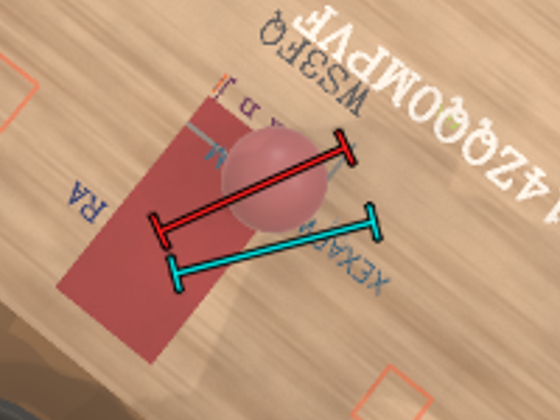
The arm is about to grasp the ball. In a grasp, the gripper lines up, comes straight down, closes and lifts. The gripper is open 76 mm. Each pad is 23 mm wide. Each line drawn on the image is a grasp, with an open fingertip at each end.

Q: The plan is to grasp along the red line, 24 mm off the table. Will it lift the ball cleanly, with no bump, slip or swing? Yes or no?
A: Yes
